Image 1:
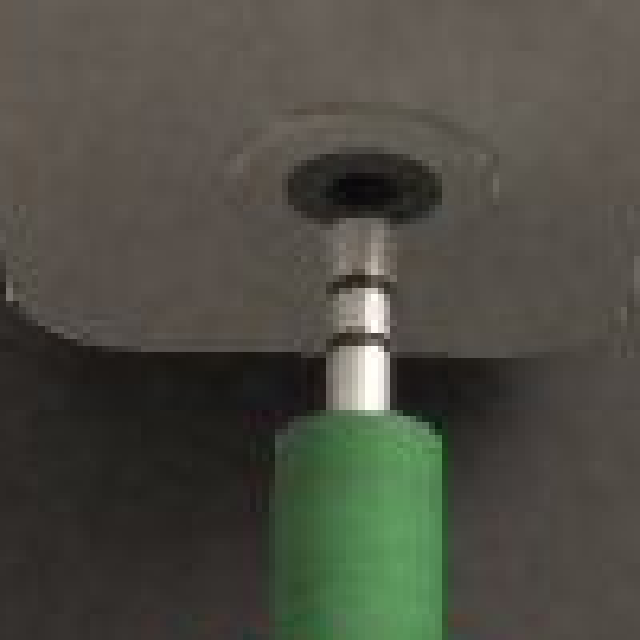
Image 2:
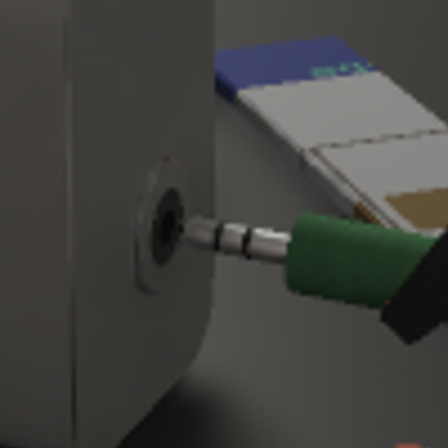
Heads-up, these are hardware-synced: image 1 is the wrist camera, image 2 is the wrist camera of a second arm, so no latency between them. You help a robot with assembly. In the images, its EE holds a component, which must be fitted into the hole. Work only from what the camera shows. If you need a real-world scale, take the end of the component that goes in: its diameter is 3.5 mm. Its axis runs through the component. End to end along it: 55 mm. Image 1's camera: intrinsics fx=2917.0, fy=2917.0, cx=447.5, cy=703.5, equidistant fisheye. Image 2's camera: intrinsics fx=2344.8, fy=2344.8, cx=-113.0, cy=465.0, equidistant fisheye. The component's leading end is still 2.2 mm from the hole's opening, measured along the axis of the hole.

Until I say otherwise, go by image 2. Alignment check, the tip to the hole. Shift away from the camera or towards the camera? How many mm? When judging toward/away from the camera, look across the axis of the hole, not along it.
0.0 mm
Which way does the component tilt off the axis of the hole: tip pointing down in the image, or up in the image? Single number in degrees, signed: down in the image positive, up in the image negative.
0
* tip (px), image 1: (362, 223)
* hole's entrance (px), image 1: (362, 190)
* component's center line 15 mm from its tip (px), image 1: (357, 462)
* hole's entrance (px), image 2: (166, 227)
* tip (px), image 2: (184, 230)
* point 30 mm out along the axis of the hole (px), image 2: (416, 275)
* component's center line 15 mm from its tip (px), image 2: (307, 254)
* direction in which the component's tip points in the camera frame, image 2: [-0.87, -0.21, 0.45]
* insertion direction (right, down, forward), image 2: [-0.87, -0.21, 0.45]
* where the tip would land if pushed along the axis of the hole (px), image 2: (166, 227)
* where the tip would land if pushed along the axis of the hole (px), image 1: (362, 190)
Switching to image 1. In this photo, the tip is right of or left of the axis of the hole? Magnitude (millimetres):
0.0 mm
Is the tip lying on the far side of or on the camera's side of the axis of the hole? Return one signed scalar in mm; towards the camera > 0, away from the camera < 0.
0.0
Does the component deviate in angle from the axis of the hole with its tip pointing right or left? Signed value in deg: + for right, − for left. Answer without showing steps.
0
